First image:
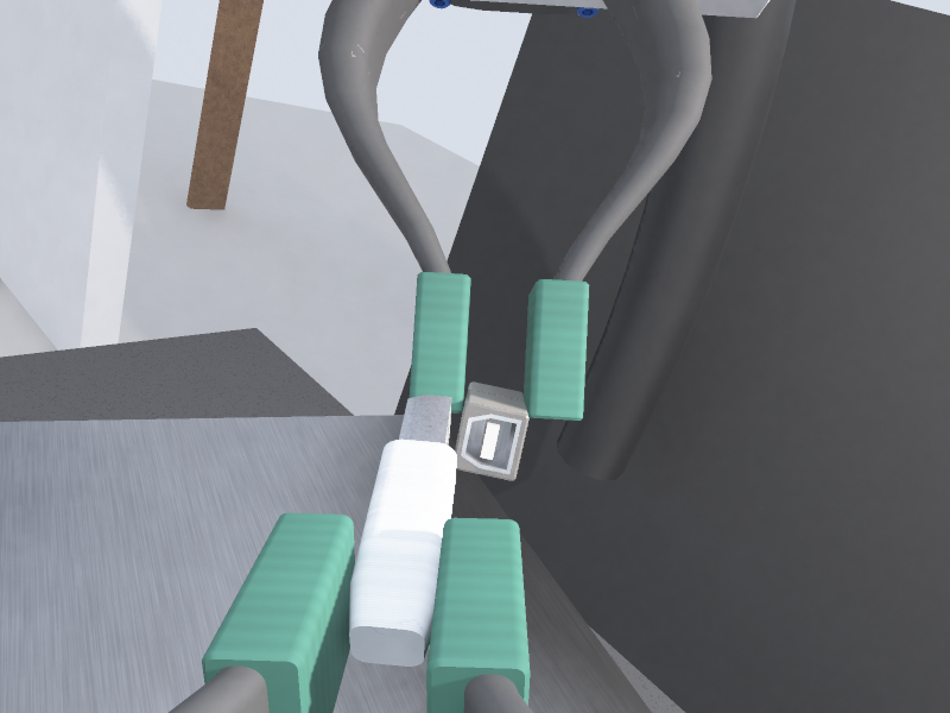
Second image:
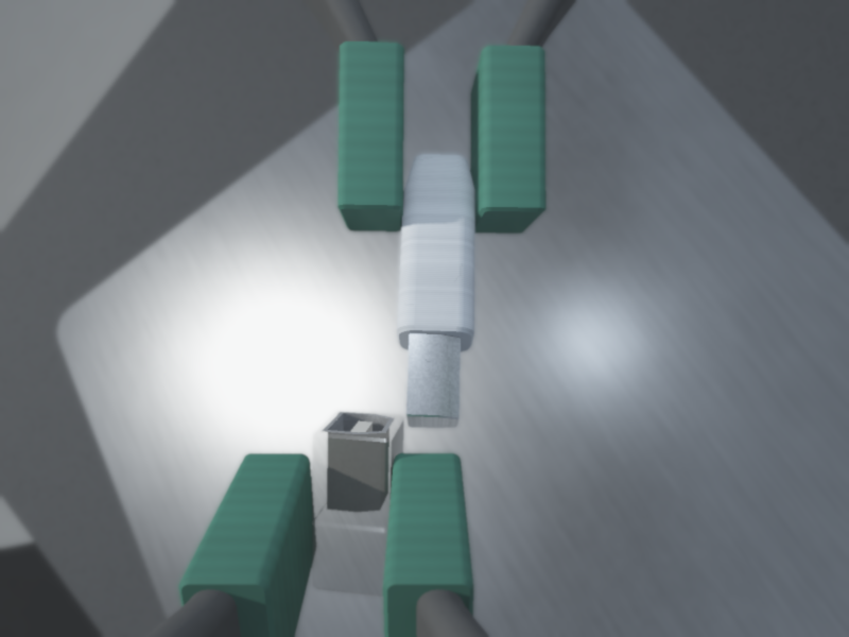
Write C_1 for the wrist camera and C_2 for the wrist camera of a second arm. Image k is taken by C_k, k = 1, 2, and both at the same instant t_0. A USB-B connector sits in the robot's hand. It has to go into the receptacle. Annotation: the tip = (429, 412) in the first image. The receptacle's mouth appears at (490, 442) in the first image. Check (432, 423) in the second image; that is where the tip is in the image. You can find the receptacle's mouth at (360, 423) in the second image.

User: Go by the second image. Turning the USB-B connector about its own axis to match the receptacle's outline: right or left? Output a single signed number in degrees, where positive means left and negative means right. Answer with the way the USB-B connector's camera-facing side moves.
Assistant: +7

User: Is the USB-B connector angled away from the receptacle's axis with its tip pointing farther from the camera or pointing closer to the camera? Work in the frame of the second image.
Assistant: closer

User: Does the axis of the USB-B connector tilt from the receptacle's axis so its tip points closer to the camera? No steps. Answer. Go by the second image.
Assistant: yes

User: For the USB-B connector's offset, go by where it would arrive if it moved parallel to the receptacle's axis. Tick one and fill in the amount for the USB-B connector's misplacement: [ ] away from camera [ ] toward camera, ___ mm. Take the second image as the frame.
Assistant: Toward camera, 5.4 mm

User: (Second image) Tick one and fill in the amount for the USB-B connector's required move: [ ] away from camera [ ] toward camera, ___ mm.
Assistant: Away from camera, 5.4 mm

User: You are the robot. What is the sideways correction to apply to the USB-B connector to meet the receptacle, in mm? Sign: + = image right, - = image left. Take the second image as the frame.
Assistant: -10.4 mm

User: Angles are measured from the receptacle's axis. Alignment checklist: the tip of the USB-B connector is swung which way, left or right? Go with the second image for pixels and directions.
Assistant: left

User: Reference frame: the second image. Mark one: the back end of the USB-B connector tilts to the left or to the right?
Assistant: right
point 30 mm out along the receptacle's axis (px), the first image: (488, 498)
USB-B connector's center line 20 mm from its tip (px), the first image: (413, 502)
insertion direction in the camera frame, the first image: [0.03, -0.12, 0.99]
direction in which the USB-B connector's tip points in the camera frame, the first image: [0.07, -0.60, 0.80]
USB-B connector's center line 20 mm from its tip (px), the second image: (436, 292)
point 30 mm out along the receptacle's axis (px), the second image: (363, 218)
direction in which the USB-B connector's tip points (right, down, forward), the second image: [-0.03, 0.93, -0.37]
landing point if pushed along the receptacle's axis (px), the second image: (432, 436)
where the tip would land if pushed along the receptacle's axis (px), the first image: (430, 409)
